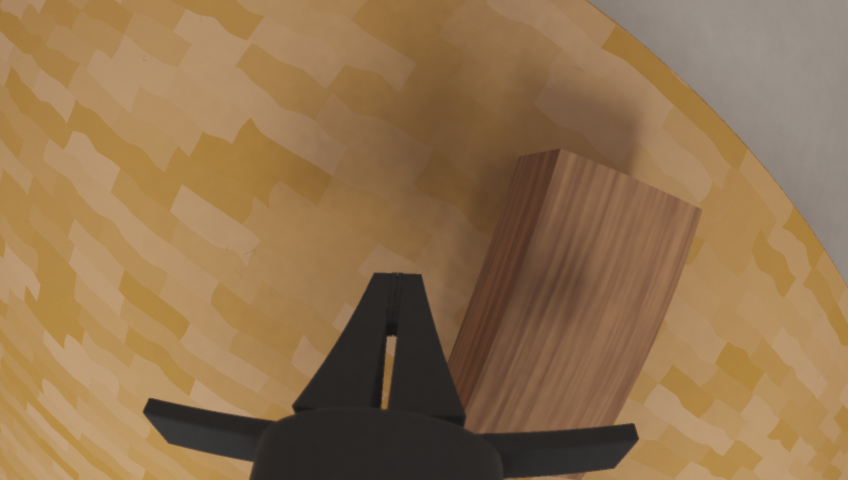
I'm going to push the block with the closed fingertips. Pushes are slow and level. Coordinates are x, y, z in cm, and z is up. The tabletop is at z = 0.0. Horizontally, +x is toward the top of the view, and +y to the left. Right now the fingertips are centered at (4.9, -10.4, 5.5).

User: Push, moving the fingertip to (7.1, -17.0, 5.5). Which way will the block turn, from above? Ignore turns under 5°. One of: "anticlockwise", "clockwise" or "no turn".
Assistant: clockwise
